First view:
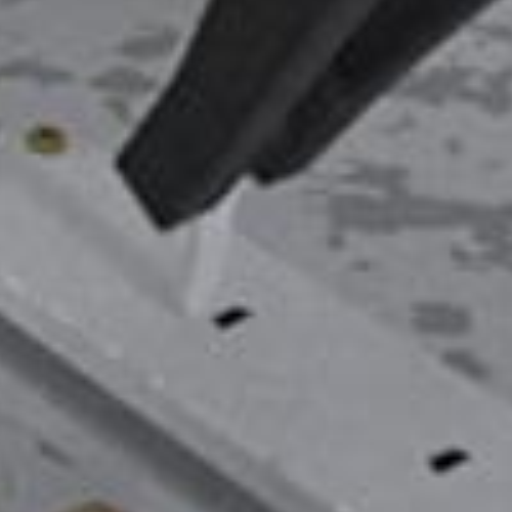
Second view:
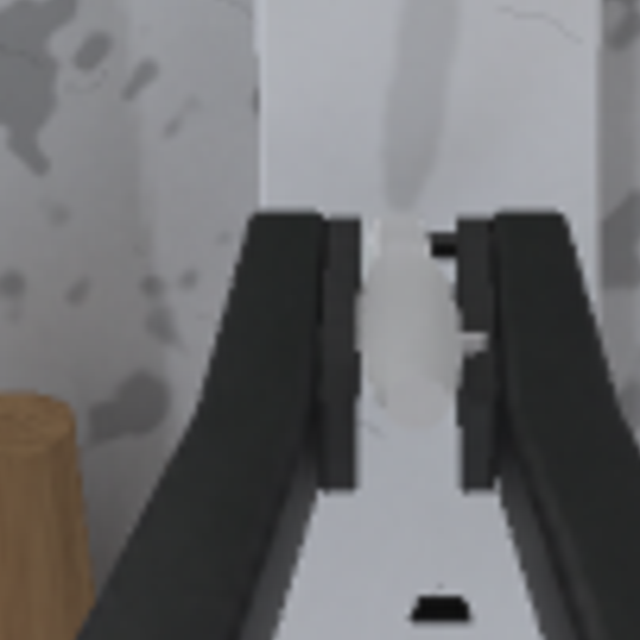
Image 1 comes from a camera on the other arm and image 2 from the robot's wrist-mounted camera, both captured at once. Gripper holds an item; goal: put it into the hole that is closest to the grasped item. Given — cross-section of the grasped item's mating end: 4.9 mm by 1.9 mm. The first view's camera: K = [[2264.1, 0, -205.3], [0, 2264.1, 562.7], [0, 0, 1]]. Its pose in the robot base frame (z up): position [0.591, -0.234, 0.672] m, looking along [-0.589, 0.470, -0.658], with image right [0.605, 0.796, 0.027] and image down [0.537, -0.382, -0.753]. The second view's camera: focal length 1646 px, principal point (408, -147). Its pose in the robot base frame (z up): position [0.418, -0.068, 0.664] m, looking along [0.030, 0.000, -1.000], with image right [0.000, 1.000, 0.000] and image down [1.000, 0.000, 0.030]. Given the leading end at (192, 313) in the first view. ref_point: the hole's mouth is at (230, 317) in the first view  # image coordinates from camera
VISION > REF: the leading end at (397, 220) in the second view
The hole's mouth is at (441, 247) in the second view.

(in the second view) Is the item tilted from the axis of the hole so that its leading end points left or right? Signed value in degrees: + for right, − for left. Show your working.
Leading end at (397, 220)
30 mm back along its center line: (409, 336)
If it were straight, that would be at (395, 335)
The difference has a component of 14.6 px right
At about 15.21 px/mm, that's 14.6 / 15.21 = 1.0 mm
Its rear end leans asin(1.0 / 30) = 2° that way, so its leading end points left
So: -2
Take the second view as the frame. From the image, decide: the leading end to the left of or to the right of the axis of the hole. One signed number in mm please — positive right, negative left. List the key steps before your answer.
Leading end at (397, 220), hole at (441, 247)
Gap along the axis ≈ 0.6 mm
Pushed straight in, it lands at (398, 218)
Its miss has a component of 43.5 px left
Scale that way ≈ 11.86 px/mm
Offset = 43.5 / 11.86 = 3.7 mm
So: -3.7
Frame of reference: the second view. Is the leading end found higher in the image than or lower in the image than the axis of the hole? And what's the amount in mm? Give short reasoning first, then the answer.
Leading end at (397, 220), hole at (441, 247)
Gap along the axis ≈ 0.6 mm
Pushed straight in, it lands at (398, 218)
Its miss has a component of 28.4 px toward the top of the picture
Scale that way ≈ 11.65 px/mm
Offset = 28.4 / 11.65 = 2.4 mm
So: 2.4 mm higher
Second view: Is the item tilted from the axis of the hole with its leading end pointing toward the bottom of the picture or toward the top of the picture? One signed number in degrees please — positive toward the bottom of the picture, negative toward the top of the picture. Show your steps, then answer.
Leading end at (397, 220)
30 mm back along its center line: (409, 336)
If it were straight, that would be at (395, 335)
The difference has a component of 0.5 px toward the bottom of the picture
At about 14.92 px/mm, that's 0.5 / 14.92 = 0.0 mm
Its rear end leans asin(0.0 / 30) = 0° that way
So: 0
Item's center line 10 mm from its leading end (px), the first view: (208, 236)
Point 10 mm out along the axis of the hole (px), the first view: (244, 241)
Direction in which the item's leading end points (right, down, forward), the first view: [-0.05, 0.76, 0.64]
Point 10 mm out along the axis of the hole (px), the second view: (444, 281)
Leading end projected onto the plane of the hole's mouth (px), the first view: (192, 317)
